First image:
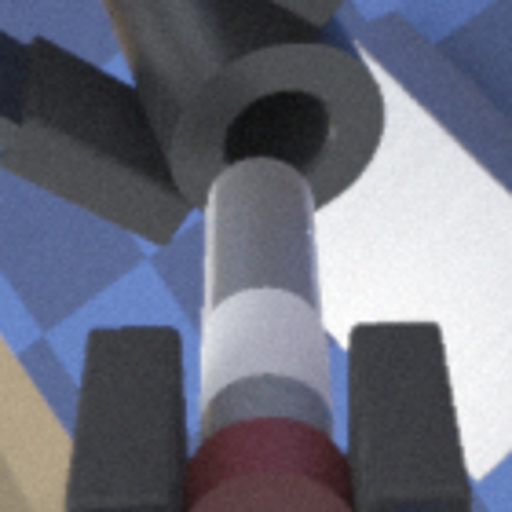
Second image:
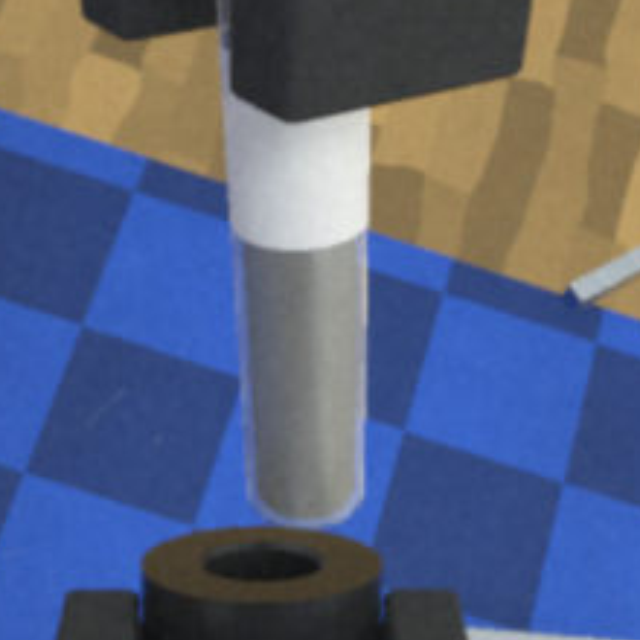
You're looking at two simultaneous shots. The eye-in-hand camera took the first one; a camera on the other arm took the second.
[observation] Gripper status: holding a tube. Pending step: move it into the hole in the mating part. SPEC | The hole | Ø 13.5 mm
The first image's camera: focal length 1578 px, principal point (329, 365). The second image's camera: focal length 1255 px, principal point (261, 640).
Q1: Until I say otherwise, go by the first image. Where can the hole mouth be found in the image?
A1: (280, 139)
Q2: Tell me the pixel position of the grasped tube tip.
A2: (260, 202)
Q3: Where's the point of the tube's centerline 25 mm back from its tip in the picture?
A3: (263, 306)
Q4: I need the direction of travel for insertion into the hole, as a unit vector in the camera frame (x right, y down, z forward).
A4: [-0.32, -0.69, 0.65]
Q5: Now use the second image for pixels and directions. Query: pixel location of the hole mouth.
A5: (261, 560)
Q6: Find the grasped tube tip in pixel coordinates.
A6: (305, 498)
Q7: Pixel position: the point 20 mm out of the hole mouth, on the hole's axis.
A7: (261, 386)
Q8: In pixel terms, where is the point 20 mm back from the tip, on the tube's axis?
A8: (301, 337)
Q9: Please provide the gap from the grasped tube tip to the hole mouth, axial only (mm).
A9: 8
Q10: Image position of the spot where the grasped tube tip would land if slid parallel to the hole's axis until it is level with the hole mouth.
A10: (304, 568)
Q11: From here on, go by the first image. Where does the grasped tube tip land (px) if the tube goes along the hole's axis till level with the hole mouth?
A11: (241, 162)
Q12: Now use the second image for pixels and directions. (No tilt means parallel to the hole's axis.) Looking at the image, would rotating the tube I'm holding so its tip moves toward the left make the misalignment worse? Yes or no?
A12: No
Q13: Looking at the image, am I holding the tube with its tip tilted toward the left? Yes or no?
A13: No
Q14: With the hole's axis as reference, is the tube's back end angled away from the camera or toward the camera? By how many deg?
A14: 21 degrees toward
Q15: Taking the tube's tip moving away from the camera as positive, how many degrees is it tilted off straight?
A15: 21°
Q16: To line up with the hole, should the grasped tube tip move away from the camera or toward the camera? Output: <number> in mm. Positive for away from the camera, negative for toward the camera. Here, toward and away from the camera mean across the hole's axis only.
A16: 3
